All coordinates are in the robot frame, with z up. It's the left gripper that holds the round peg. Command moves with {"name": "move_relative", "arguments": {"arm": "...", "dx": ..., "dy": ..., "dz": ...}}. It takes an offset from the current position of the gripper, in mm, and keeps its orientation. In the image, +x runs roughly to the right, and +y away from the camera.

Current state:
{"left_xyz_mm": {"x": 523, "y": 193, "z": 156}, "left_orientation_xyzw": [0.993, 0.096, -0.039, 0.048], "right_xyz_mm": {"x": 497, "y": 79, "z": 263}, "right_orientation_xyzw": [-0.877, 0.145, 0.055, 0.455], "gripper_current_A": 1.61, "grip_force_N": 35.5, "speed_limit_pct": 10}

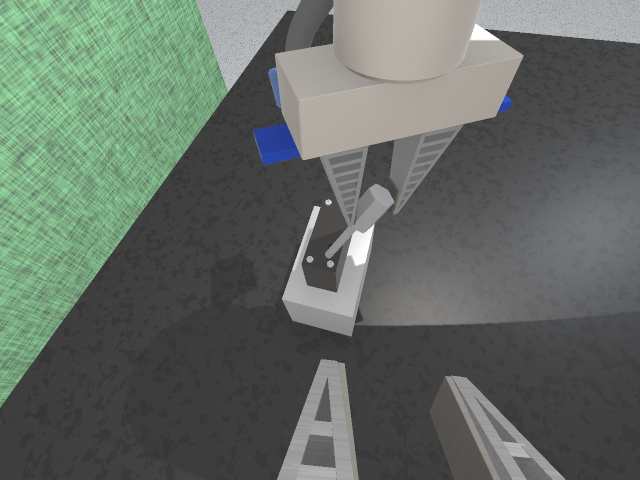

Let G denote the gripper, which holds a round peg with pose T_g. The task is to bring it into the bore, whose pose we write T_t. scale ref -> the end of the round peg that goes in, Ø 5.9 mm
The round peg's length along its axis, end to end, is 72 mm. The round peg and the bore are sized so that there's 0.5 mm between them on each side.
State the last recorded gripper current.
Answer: 1.61 A

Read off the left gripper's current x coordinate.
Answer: 523

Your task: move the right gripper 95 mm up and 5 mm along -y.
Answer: {"name": "move_relative", "arguments": {"arm": "right", "dx": 0, "dy": -5, "dz": 95}}

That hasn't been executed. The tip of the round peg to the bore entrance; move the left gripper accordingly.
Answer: {"name": "move_relative", "arguments": {"arm": "left", "dx": 3, "dy": 8, "dz": -2}}
